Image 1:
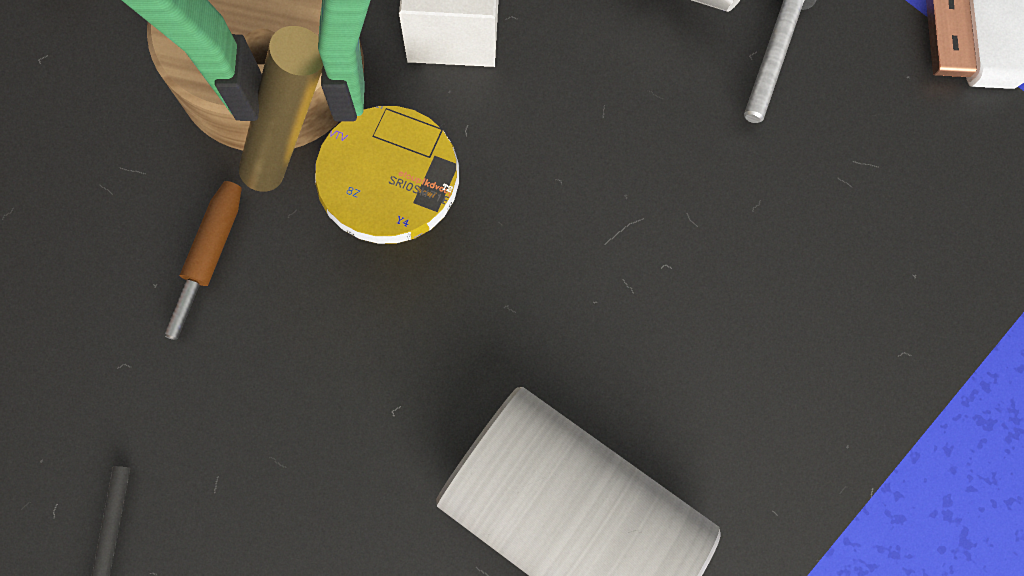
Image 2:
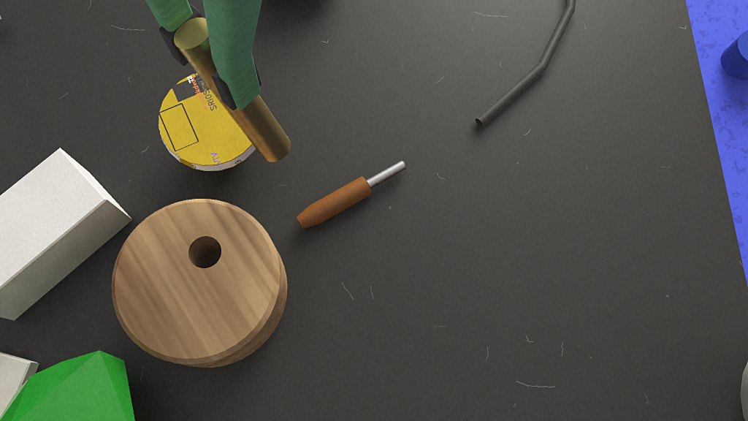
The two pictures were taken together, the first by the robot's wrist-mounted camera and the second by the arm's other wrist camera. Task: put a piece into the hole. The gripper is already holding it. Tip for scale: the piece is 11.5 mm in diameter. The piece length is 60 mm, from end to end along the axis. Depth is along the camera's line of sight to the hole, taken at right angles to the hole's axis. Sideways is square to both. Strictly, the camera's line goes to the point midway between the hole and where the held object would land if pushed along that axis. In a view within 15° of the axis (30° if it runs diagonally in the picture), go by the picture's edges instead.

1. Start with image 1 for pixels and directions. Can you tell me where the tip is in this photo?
(261, 171)
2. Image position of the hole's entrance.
(260, 46)
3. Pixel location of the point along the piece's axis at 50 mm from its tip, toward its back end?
(290, 74)
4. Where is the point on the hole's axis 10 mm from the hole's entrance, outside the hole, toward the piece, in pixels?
(252, 27)
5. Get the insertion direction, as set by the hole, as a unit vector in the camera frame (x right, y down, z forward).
[-0.02, 0.28, 0.96]
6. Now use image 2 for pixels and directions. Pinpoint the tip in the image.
(275, 148)
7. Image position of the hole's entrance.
(204, 252)
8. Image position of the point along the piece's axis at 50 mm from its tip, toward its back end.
(209, 56)
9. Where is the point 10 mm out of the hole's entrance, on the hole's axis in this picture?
(198, 245)
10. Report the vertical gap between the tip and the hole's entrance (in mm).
10.3 mm
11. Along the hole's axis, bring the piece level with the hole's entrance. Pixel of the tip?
(279, 158)
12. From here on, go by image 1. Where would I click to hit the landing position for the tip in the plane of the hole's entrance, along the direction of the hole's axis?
(270, 186)
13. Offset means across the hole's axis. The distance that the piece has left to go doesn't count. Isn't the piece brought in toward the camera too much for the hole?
Yes
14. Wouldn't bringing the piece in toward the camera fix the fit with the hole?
No
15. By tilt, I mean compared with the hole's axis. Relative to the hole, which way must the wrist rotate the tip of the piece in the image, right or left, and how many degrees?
Right, 19 degrees
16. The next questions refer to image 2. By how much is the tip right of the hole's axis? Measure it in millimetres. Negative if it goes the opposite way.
40.1
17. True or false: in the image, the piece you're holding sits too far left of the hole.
False
